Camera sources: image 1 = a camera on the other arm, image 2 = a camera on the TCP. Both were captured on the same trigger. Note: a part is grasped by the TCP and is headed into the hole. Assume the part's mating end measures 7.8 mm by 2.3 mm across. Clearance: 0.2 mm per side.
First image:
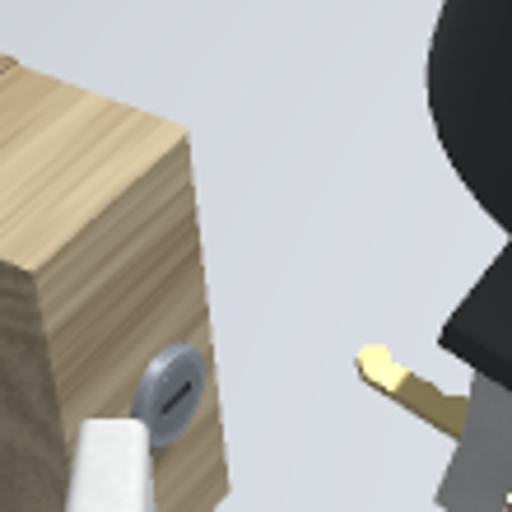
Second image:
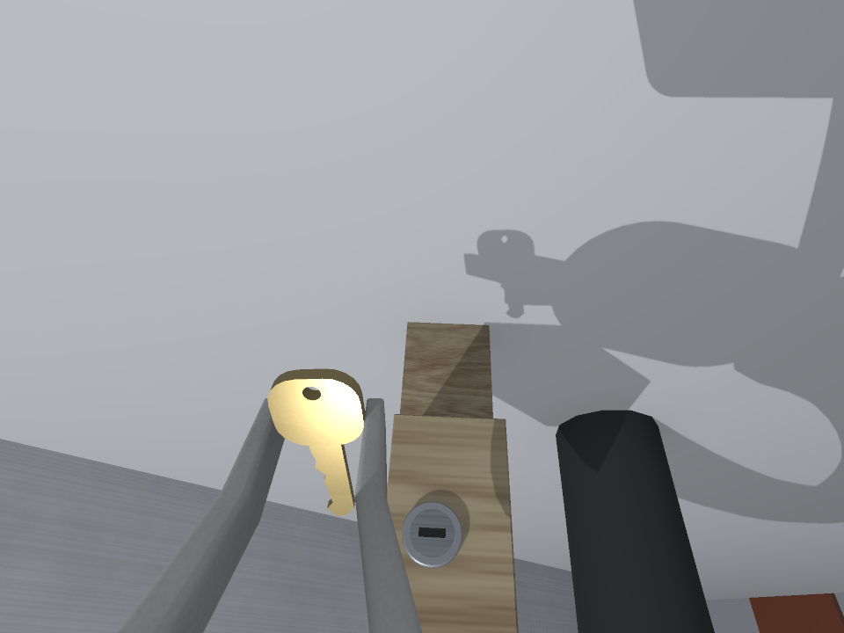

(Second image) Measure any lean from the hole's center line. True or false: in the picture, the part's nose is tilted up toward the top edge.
False
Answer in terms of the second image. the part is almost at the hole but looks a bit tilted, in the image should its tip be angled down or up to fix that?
its tip should be angled up.
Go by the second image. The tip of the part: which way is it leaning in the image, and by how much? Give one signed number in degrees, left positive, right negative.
-3°
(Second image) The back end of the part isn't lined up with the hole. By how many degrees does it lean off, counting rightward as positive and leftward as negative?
-3°
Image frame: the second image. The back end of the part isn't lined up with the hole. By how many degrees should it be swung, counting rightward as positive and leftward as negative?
+3°
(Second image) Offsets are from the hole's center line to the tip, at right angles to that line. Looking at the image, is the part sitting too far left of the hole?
Yes
